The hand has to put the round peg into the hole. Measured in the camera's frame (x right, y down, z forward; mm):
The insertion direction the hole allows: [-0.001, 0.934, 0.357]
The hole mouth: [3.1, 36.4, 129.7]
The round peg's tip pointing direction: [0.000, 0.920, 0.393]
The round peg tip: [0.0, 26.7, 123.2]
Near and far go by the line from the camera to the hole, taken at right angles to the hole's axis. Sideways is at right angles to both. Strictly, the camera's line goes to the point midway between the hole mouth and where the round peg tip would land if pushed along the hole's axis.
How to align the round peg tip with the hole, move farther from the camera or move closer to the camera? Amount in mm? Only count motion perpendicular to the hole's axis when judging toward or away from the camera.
3 mm farther
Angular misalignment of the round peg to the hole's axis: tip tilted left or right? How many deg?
0.0 degrees
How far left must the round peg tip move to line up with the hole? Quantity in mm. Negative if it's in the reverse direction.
-3
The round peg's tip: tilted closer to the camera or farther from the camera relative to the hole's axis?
Farther
